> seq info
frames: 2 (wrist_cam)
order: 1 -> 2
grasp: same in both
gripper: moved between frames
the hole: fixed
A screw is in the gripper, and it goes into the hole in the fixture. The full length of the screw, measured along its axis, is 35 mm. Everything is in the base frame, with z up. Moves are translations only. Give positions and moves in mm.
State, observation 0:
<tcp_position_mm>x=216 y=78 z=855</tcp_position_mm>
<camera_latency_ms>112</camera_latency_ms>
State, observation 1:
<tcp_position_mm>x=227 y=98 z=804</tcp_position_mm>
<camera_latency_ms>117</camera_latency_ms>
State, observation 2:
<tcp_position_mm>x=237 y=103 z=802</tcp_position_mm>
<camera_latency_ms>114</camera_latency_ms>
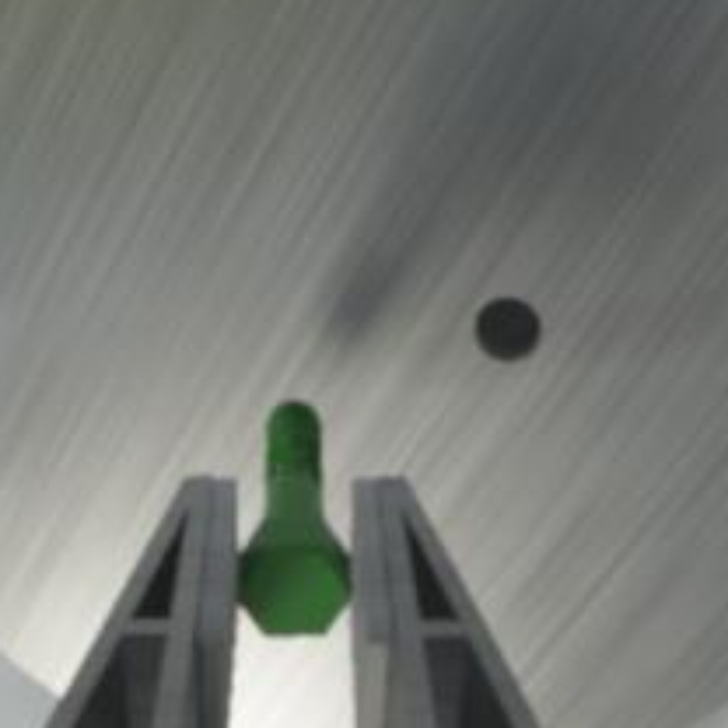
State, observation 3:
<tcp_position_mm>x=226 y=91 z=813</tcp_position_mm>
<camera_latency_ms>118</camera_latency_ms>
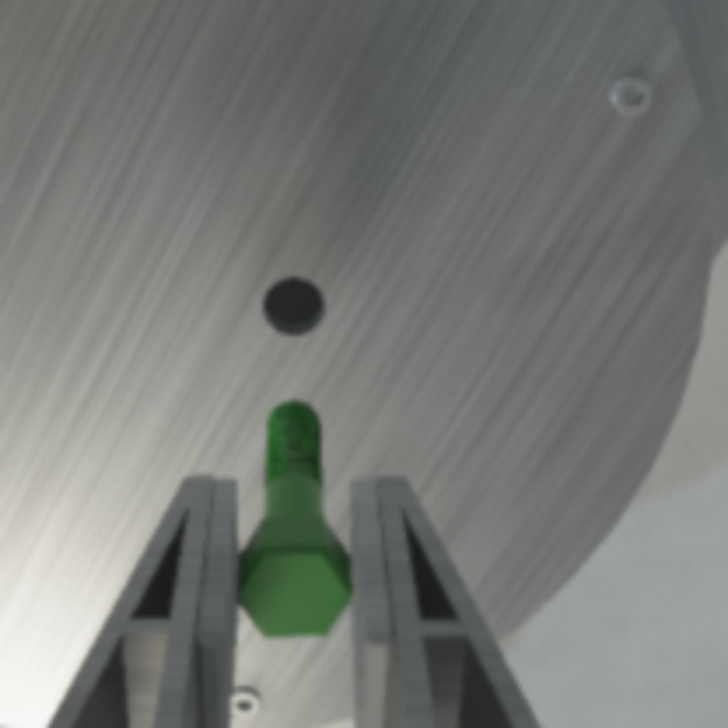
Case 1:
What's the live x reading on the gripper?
226
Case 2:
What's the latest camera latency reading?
118 ms
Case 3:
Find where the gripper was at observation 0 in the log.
x=216 y=78 z=855
